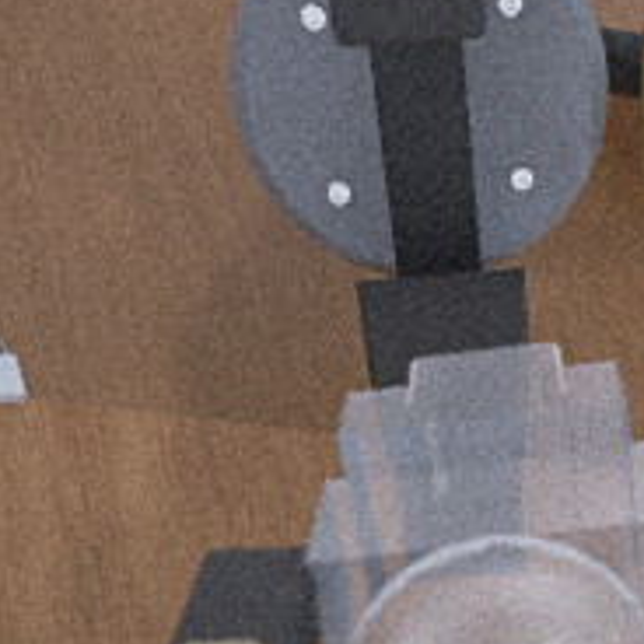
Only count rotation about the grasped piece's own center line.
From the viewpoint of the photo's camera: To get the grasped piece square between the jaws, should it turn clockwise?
Yes
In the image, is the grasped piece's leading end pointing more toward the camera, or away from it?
Away
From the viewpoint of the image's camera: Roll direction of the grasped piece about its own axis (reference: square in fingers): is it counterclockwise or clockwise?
Counterclockwise
